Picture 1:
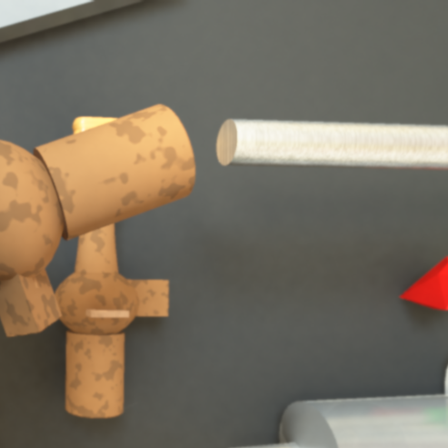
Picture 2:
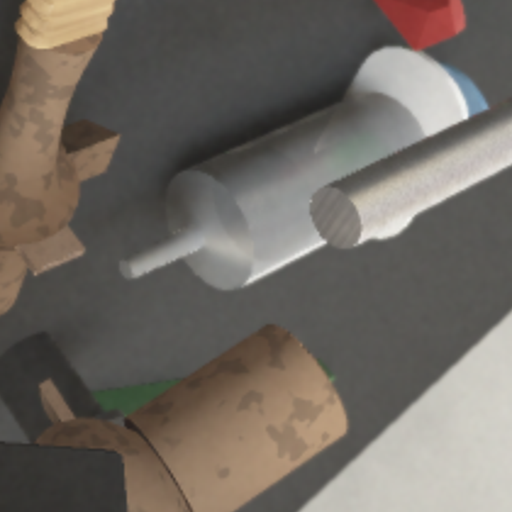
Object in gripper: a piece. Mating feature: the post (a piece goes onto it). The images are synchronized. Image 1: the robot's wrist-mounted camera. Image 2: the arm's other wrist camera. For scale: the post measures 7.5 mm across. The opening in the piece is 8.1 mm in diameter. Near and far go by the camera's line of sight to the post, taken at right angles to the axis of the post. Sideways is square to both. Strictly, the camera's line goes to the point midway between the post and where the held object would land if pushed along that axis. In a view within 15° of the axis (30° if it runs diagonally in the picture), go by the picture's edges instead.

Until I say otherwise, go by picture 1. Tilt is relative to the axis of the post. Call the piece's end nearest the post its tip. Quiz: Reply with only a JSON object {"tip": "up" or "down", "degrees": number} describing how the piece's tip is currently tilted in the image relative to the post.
{"tip": "up", "degrees": 20}
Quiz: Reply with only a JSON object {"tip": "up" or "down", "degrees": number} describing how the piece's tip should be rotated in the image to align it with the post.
{"tip": "down", "degrees": 20}
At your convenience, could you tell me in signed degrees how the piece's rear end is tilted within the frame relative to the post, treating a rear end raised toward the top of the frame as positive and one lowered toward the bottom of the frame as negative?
-20°
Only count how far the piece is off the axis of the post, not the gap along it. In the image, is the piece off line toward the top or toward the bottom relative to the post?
Toward the bottom
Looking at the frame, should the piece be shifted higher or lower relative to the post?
Higher
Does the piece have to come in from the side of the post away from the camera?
No
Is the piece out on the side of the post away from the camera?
No
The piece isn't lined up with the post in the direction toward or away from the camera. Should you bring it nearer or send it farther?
Farther
